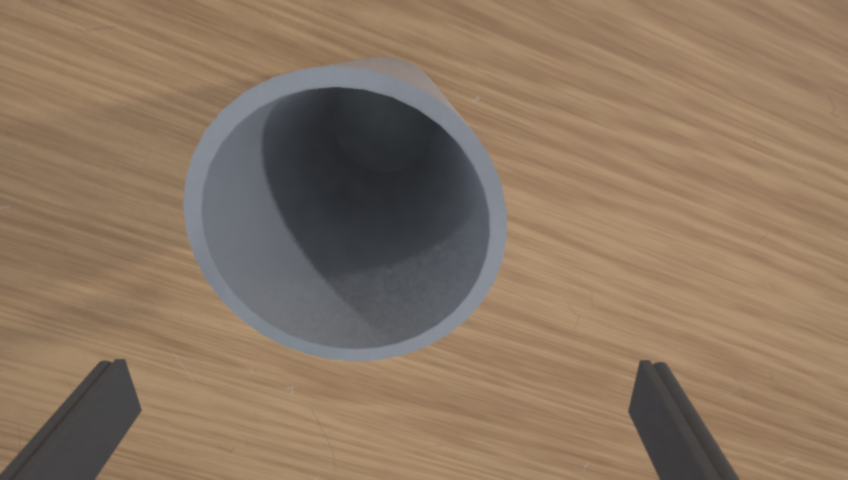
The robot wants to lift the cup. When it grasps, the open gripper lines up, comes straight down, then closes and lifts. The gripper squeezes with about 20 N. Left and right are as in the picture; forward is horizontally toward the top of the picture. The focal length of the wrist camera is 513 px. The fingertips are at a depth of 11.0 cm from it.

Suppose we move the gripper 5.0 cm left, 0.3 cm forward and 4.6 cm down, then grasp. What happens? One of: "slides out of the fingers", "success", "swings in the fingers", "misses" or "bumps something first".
bumps something first

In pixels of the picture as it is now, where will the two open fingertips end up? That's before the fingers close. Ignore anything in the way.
(46, 267) and (408, 267)

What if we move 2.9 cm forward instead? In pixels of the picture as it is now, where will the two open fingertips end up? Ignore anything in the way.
(97, 268) and (659, 269)

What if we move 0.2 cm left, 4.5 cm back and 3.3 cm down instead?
(219, 422) and (563, 423)
